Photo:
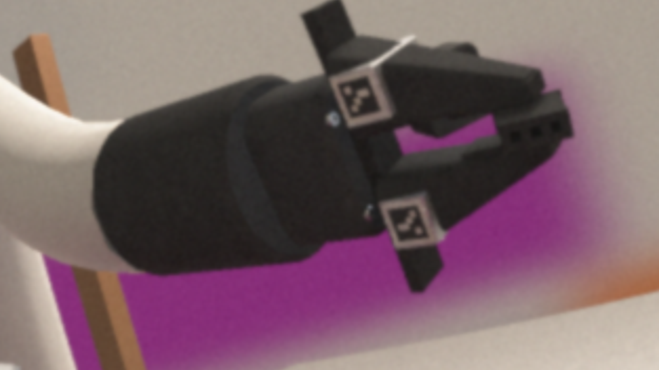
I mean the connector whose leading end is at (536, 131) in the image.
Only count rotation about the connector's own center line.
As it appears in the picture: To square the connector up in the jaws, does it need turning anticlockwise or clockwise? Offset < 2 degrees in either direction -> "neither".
anticlockwise
